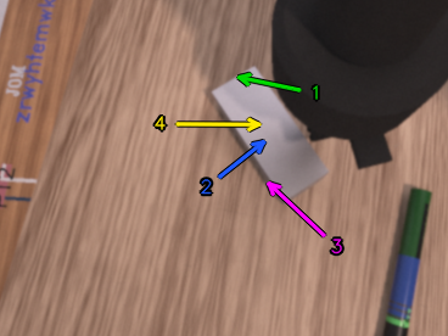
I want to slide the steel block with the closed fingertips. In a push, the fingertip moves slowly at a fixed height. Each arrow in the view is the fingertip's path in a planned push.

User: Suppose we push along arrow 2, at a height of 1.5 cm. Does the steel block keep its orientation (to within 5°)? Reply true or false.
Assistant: true
